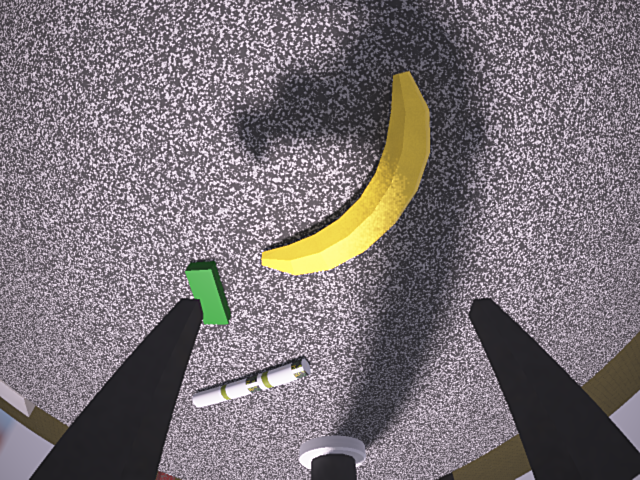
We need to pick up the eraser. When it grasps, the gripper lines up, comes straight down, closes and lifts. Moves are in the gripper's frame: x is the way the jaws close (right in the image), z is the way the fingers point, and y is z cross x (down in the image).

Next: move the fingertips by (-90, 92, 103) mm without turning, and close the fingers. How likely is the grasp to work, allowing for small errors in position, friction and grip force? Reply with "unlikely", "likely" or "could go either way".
could go either way
